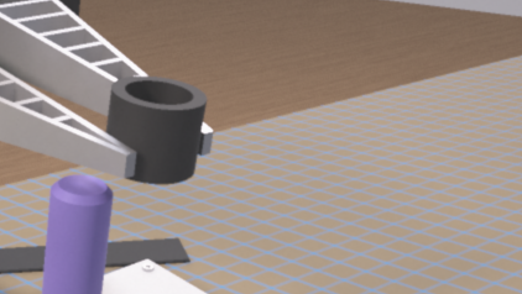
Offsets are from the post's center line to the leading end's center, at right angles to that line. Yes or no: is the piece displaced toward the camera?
No
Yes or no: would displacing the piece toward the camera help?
Yes
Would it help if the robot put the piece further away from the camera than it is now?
No
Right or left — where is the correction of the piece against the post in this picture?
Left
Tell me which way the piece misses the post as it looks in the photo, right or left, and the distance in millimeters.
Right, 17.7 millimeters
